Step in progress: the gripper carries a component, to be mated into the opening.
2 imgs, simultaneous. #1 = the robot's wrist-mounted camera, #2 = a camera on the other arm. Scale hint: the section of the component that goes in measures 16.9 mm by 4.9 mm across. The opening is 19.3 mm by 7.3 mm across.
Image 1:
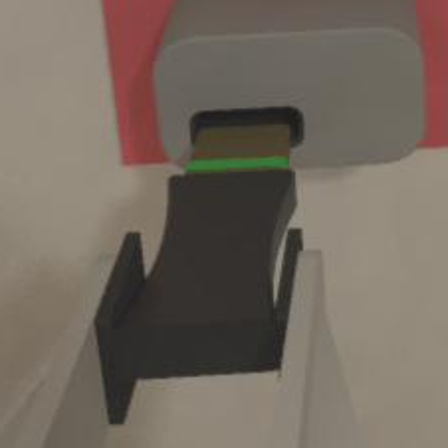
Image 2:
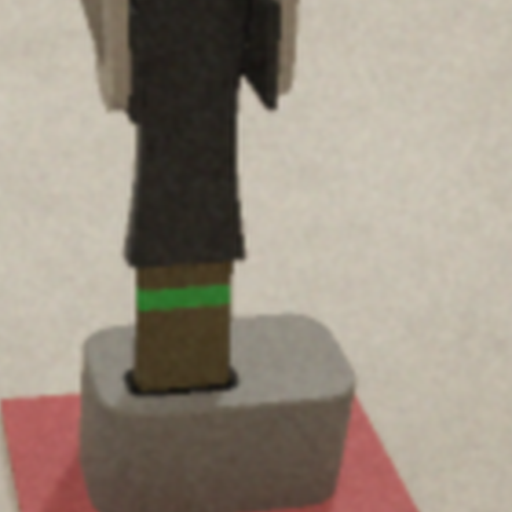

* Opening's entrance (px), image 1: (247, 129)
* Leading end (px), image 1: (245, 137)
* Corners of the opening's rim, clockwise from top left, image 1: (193, 115), (297, 109), (300, 143), (196, 149)
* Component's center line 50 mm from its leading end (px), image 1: (215, 268)
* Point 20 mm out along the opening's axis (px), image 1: (239, 191)
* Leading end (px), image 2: (181, 381)
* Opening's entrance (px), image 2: (181, 379)
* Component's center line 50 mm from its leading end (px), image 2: (186, 114)
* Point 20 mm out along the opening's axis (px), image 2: (189, 286)
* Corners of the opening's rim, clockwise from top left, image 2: (125, 371), (227, 363), (237, 386), (133, 395)
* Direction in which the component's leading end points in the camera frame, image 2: [0.02, 0.93, 0.36]
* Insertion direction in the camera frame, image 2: [-0.01, 0.86, 0.51]
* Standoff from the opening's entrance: 0.06 cm
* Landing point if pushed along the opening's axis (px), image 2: (181, 383)
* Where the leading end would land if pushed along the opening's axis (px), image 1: (245, 136)
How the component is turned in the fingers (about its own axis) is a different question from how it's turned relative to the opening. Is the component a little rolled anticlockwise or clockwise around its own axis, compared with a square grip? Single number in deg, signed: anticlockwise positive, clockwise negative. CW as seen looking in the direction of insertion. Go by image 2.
+1
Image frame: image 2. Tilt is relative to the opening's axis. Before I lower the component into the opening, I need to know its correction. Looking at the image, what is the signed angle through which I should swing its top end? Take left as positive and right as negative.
-3°
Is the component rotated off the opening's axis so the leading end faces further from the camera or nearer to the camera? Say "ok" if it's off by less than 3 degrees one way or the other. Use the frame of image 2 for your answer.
Nearer
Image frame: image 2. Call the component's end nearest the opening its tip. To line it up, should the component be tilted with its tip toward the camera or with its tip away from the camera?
Tilt it 9° with its tip away from the camera.
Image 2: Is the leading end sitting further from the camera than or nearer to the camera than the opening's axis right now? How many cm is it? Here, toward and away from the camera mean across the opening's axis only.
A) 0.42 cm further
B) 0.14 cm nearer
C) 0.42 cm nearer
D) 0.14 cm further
B
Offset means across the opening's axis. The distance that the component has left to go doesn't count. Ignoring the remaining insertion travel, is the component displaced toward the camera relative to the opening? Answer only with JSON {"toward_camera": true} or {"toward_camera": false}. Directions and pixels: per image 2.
{"toward_camera": true}
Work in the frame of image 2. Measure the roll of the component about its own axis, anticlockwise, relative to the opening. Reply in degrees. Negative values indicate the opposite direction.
0
